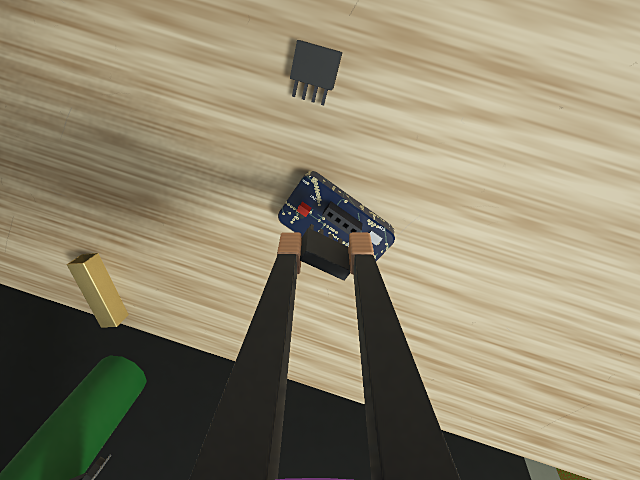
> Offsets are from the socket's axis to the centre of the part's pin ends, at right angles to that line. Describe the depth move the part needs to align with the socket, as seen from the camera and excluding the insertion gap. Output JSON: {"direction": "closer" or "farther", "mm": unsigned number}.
{"direction": "farther", "mm": 4.8}

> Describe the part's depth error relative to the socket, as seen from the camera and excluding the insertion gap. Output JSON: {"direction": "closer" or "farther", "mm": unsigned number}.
{"direction": "closer", "mm": 4.8}

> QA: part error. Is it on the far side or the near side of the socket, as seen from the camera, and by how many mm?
Near side, 4.8 mm

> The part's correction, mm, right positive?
6.1 mm

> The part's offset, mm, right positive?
-6.1 mm

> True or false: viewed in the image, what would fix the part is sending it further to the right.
True

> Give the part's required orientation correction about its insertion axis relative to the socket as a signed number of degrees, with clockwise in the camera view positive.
4°

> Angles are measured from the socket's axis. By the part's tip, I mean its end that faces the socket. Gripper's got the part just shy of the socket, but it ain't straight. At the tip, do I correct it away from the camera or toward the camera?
Away

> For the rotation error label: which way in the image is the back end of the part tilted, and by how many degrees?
Right, 10°

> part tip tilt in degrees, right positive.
-10

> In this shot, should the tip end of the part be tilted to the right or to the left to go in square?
It should be tilted to the right.

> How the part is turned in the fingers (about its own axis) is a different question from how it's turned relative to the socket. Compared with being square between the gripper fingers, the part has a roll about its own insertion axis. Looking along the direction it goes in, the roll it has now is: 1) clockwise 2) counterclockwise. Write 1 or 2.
1

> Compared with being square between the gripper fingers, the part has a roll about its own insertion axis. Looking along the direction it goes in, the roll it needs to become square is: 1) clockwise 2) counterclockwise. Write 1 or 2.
2
